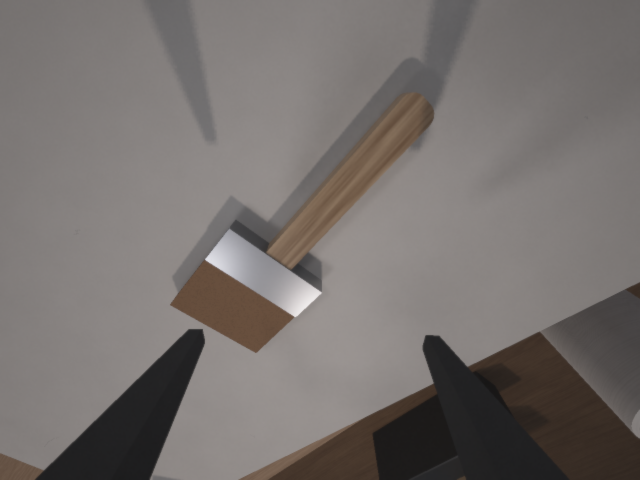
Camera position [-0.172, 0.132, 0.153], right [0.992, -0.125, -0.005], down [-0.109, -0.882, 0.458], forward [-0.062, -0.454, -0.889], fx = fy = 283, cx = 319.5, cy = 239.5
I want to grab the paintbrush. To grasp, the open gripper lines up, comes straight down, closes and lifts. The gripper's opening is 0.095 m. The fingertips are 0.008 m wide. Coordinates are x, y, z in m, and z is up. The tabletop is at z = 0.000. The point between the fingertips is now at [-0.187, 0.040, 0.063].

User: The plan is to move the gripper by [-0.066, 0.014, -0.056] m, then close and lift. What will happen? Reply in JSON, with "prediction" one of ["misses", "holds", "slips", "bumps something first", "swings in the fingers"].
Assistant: {"prediction": "bumps something first"}
